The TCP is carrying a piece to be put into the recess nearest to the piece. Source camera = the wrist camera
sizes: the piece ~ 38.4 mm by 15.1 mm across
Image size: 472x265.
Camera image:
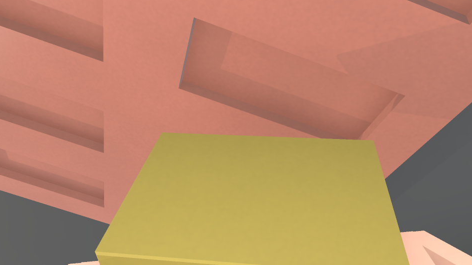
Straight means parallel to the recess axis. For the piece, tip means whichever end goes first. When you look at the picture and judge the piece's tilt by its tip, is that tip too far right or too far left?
The tip is too far left.

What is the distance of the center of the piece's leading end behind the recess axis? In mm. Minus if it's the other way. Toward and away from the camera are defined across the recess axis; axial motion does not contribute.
7.3

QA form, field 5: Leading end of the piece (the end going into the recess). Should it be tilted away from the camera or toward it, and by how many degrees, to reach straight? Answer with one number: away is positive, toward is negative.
-15°

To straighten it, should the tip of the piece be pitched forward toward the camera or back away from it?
The tip should be pitched forward toward the camera.

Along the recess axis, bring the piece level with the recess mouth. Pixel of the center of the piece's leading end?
(274, 115)

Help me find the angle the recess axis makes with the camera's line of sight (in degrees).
42

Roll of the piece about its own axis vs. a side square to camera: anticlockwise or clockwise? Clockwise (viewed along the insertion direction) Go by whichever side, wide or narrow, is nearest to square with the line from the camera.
Anticlockwise

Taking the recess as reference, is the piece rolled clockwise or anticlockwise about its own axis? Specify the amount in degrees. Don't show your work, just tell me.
21° anticlockwise

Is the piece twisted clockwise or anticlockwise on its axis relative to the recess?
Anticlockwise

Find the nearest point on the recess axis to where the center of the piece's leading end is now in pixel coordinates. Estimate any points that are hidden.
(274, 145)

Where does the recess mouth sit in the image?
(284, 91)

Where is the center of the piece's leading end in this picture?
(264, 167)

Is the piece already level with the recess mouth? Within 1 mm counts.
No

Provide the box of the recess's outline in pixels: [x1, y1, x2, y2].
[178, 17, 405, 150]

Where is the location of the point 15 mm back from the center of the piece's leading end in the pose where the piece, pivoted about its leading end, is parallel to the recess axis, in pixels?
(250, 240)

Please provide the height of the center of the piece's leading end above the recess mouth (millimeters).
14.3

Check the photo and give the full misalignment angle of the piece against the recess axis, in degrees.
15
